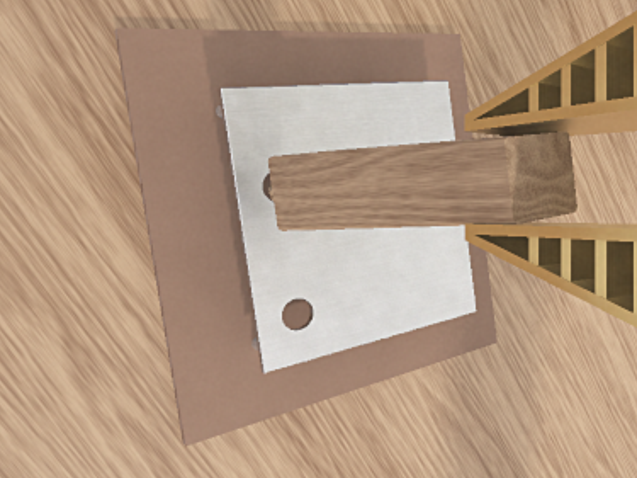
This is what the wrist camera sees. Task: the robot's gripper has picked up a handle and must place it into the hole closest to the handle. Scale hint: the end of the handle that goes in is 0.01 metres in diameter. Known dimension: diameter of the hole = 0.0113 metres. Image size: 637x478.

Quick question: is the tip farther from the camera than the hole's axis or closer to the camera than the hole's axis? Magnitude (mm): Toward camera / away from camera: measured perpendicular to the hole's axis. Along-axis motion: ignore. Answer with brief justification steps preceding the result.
Tip at [284, 191], hole at [279, 186]
Gap along the axis ≈ 17.2 mm
Pushed straight in, it lands at [267, 192]
Its miss has a component of 11.7 px closer to the camera
Scale that way ≈ 2.96 px/mm
Offset = 11.7 / 2.96 = 4.0 mm
So: 4.0 mm closer
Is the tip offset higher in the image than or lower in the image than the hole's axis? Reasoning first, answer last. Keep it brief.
Tip at [284, 191], hole at [279, 186]
Gap along the axis ≈ 17.2 mm
Pushed straight in, it lands at [267, 192]
Its miss has a component of 4.9 px down in the image
Scale that way ≈ 2.91 px/mm
Offset = 4.9 / 2.91 = 1.7 mm
So: lower
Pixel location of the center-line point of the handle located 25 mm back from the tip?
[312, 189]
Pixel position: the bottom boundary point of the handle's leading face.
[285, 205]
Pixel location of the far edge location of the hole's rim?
[295, 185]
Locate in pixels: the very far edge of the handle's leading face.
[299, 190]
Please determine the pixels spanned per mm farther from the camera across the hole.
2.9
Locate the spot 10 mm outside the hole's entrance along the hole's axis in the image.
[288, 185]
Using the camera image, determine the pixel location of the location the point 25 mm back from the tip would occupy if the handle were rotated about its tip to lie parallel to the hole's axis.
[312, 189]
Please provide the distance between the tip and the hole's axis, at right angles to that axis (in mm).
4.3
